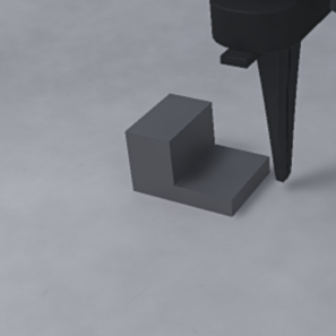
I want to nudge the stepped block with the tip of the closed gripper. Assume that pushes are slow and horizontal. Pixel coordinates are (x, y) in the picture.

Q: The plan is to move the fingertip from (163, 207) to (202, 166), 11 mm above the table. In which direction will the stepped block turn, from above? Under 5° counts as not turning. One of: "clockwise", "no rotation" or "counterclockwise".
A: counterclockwise
